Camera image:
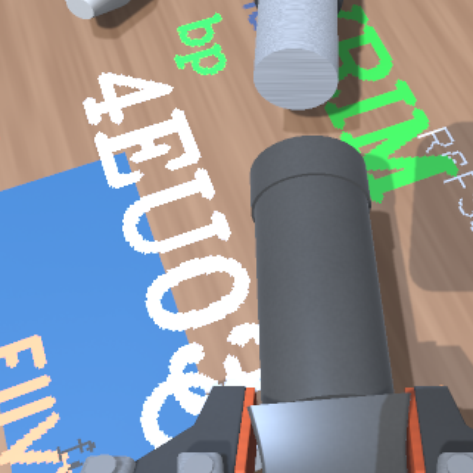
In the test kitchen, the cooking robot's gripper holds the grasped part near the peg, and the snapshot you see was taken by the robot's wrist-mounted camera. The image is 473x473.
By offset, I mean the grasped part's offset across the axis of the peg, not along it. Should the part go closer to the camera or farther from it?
Farther
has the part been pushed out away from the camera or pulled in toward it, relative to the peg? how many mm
pulled in toward the camera, 3.5 mm
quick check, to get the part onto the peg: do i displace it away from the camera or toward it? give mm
away from the camera, 3.5 mm
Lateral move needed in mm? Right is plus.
-3.4 mm
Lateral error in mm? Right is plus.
3.4 mm
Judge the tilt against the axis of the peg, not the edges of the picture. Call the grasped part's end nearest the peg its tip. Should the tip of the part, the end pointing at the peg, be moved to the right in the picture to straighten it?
Yes
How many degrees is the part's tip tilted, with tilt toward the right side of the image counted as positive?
-5°
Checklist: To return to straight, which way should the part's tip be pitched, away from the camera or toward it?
The tip should be pitched 3° toward the camera.
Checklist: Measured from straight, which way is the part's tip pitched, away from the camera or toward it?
The tip is pitched 3° away from the camera.
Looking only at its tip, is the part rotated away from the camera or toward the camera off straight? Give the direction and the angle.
Away from the camera, 3°
